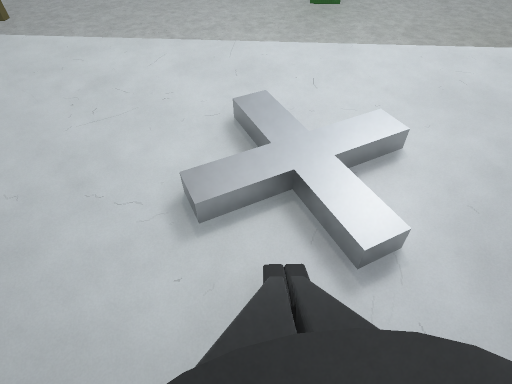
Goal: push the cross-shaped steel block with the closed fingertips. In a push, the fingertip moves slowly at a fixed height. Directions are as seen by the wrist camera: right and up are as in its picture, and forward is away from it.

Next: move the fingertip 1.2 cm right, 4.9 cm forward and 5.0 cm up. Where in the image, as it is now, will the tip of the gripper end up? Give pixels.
(297, 164)

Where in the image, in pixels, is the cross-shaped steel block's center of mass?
(301, 159)

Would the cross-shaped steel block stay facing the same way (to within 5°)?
Yes
